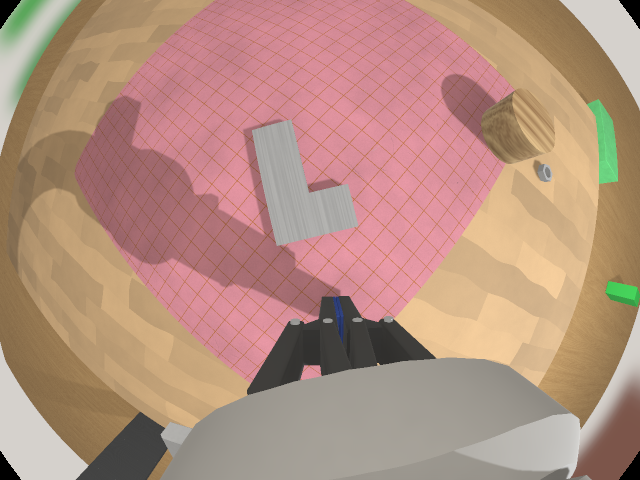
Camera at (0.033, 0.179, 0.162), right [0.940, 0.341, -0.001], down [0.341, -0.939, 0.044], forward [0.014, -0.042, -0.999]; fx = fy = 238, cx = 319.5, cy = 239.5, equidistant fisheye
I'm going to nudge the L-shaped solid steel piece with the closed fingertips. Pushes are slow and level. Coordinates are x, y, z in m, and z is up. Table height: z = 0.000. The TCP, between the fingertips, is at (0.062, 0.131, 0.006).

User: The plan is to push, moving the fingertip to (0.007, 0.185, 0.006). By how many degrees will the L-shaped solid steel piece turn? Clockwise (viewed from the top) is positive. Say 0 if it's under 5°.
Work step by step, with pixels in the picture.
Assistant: The push goes from (335, 309) to (285, 206).
In the picture, it goes mostly up.
The center of mass is at (295, 187).
The push's line passes left of the center of mass.
Pushing up, left of the center of mass, turns it clockwise.
Answer: 16
